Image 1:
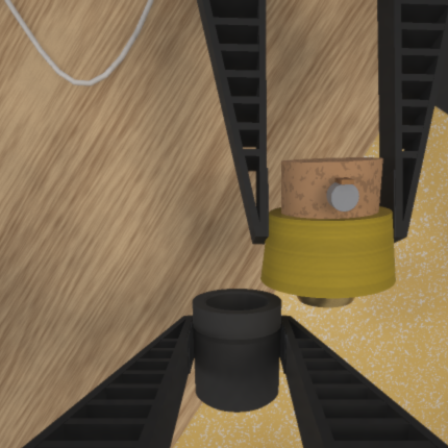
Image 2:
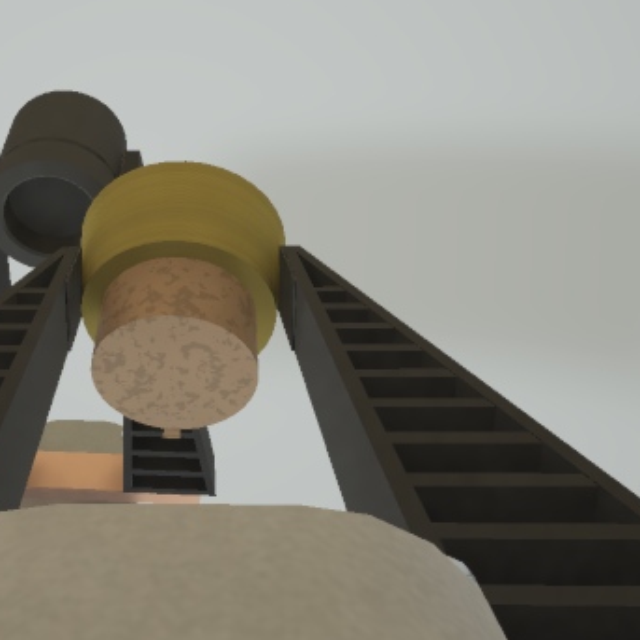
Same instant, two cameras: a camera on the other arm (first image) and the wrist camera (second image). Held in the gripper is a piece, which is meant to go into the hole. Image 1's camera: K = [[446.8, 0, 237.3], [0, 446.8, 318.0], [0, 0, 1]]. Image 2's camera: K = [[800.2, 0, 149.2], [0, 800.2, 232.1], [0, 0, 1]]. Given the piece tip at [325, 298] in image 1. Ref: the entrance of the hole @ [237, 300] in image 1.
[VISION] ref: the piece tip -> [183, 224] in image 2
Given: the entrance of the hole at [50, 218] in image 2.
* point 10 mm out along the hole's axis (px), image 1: [237, 274]
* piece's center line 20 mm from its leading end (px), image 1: [327, 246]
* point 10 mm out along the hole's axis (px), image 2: [44, 242]
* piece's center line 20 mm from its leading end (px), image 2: [180, 278]
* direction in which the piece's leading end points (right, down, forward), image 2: [0.07, -0.62, 0.78]
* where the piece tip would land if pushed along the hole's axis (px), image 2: [183, 223]
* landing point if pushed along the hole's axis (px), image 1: [325, 300]

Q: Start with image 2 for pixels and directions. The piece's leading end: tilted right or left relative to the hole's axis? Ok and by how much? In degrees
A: 2 deg right

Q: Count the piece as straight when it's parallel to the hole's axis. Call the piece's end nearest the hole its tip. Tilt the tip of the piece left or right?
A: Left

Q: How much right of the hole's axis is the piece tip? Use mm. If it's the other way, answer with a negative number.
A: 33.3

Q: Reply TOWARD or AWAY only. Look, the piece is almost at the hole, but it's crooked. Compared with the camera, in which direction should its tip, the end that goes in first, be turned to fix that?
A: AWAY

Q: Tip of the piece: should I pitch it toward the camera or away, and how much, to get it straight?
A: Away, 3°

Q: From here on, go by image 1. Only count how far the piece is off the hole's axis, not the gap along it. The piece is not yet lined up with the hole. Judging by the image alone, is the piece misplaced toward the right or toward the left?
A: Toward the right
